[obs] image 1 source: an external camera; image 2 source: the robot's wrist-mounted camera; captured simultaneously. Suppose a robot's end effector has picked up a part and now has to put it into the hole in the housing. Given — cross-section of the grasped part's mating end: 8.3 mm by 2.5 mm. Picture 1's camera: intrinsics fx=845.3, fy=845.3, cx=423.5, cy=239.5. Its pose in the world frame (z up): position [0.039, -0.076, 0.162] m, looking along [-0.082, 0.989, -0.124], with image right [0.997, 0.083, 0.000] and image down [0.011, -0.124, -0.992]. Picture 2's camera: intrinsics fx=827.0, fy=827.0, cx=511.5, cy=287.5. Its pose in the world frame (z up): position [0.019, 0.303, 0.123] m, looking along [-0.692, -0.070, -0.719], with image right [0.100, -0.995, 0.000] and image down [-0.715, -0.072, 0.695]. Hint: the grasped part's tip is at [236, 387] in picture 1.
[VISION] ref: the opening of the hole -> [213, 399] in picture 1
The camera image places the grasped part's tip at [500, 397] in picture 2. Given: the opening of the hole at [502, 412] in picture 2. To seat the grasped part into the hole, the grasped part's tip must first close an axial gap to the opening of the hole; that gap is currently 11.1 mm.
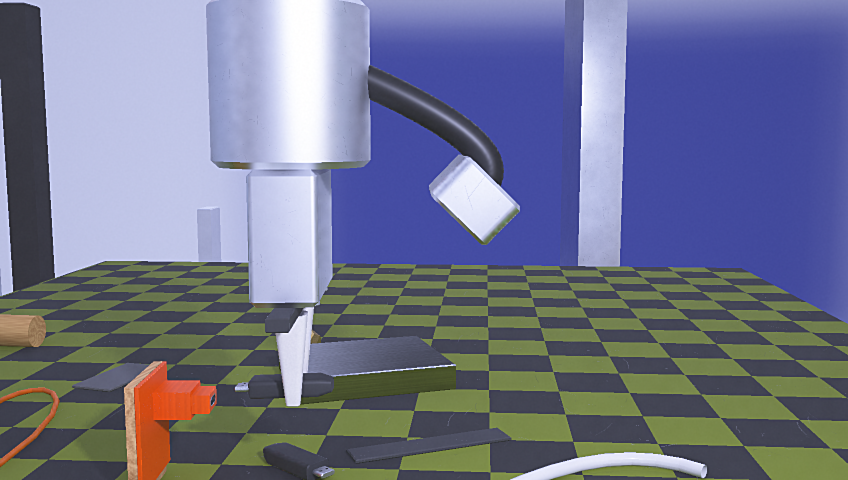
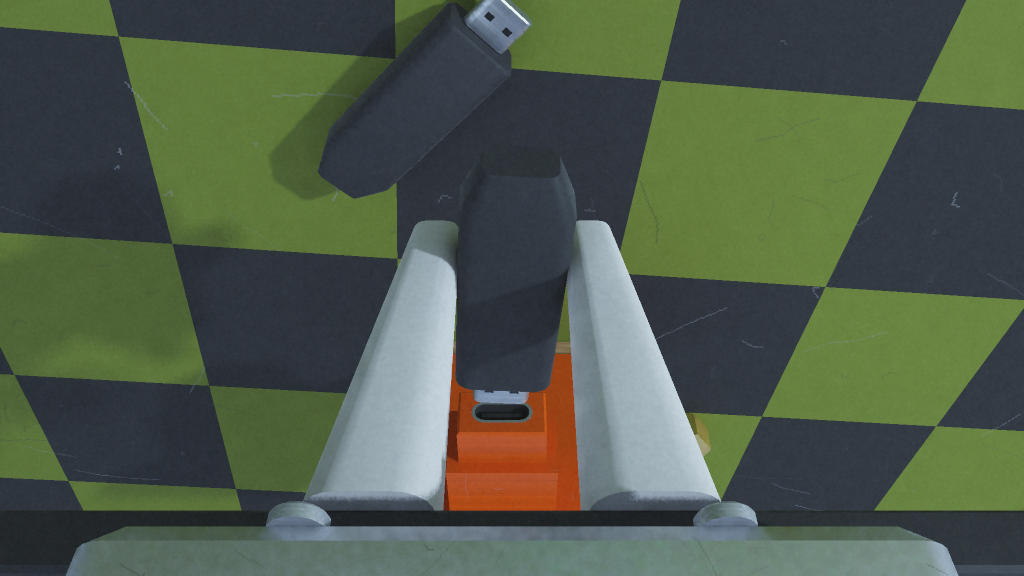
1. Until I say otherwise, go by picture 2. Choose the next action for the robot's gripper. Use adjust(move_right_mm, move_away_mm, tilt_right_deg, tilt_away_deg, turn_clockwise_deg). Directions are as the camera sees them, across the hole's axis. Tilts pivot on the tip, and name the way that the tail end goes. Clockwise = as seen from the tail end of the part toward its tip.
adjust(0.2, 5.7, -4, 3, 0)
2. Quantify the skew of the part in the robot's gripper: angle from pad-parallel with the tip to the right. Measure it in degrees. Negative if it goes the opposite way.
-4
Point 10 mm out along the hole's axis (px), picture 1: [234, 399]
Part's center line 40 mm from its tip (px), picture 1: [322, 384]
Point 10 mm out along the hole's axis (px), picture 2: [501, 372]
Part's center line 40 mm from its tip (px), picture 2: [518, 192]
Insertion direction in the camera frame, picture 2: [0.00, 0.72, 0.70]
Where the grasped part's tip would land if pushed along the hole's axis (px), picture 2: [501, 441]
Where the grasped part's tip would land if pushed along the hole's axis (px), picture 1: [212, 387]
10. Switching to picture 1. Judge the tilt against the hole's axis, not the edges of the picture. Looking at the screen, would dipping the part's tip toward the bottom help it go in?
No
